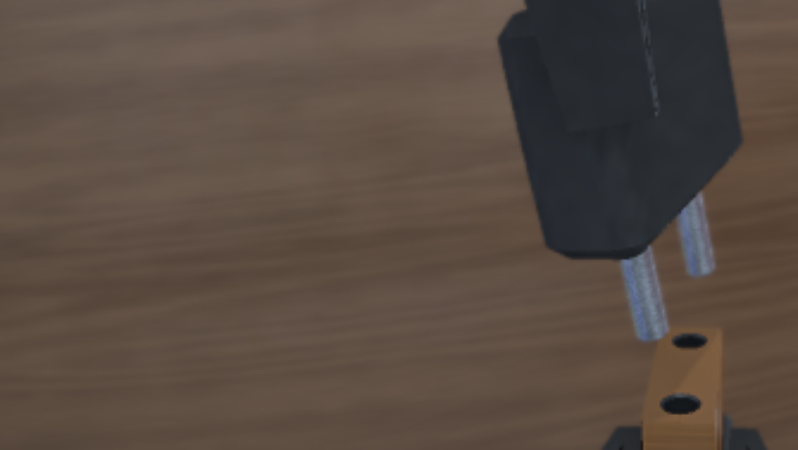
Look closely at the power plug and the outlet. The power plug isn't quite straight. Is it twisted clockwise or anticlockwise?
clockwise

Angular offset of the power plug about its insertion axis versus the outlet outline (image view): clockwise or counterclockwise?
clockwise

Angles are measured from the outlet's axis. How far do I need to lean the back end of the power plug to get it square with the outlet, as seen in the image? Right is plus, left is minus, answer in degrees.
9.1°

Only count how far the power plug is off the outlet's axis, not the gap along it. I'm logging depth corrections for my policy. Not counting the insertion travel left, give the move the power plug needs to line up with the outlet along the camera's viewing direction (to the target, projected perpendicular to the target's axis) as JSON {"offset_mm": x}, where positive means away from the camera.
{"offset_mm": -1.9}

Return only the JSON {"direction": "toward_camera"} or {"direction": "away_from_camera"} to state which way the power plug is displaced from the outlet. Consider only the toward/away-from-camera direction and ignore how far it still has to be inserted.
{"direction": "away_from_camera"}

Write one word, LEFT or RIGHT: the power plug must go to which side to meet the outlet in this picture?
RIGHT

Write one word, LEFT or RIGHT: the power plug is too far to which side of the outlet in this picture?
LEFT

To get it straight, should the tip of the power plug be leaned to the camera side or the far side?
Lean it 2.1° to the camera side.

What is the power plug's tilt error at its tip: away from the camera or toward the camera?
The tip is off by 2.1° away from the camera.

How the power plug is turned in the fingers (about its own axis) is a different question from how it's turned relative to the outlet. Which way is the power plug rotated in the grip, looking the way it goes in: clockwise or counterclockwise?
clockwise

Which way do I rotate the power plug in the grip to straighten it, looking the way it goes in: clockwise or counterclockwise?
counterclockwise

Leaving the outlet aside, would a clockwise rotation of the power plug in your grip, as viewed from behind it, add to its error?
Yes
